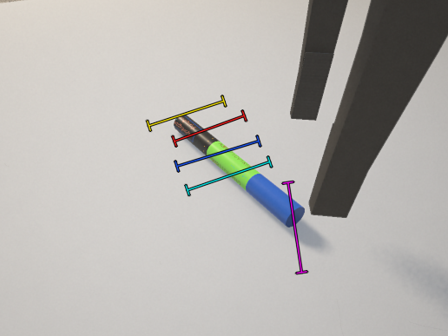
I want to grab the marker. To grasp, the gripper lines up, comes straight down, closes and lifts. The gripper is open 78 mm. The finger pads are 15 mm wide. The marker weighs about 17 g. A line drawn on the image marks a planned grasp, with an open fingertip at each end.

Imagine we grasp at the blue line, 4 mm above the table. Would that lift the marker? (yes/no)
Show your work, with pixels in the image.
Open fingertips: (176, 166) and (258, 141)
Way in: clear.
The fingers overlap it by 12 mm from their tips.
Width at the pads: 15 mm
Once gripped, the pads press on it head-on.
Weight: about 17 g
Center of mass: (229, 162), 19 mm horizontally from the middle of where it's gripped
The pads can hold that.
Answer: yes
